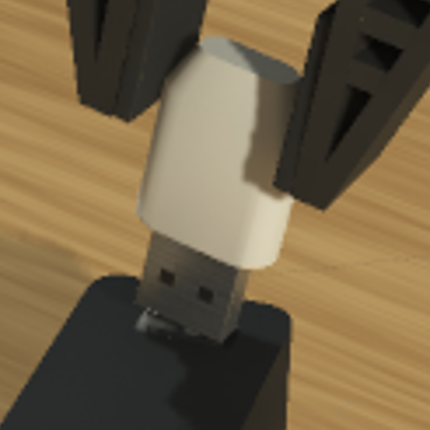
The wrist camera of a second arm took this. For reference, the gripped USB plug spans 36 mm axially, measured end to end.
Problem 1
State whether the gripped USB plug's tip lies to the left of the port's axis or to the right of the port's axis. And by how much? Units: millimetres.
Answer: 0 mm

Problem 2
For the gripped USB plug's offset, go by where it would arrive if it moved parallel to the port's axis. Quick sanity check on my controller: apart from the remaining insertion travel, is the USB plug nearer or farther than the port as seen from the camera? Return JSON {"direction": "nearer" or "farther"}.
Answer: {"direction": "nearer"}

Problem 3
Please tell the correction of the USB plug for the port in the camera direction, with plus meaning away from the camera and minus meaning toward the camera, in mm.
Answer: +1 mm

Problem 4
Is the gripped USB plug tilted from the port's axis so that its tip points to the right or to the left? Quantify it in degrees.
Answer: 10° left

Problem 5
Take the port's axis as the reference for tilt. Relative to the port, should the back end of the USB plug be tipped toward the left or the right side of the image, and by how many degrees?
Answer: Toward the left side, 10 degrees

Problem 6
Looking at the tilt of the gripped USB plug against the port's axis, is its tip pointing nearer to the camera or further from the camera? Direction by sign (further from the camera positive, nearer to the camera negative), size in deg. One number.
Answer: -2

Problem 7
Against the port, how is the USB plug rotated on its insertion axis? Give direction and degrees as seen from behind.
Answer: Clockwise 9°

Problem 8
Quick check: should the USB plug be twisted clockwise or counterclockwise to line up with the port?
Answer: counterclockwise

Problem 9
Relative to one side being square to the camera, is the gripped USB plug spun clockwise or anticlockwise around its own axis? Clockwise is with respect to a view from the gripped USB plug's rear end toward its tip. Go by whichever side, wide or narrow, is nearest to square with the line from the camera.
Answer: Clockwise

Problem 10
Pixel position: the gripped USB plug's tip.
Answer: (185, 316)

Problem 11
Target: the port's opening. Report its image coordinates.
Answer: (188, 327)

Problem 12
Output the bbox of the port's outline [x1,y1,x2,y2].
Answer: [133, 307, 242, 349]

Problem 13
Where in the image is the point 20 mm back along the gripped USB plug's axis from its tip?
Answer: (219, 179)

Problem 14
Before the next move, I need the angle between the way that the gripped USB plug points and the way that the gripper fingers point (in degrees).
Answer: 0

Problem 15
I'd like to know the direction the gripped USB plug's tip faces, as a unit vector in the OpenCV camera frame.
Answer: [-0.25, 0.83, 0.49]

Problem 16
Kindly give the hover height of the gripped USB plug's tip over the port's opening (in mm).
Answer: 3

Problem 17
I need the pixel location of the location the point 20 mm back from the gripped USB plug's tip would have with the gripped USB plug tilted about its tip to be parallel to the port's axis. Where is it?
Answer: (188, 178)

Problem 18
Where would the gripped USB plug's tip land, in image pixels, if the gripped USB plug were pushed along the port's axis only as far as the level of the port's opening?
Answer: (184, 334)
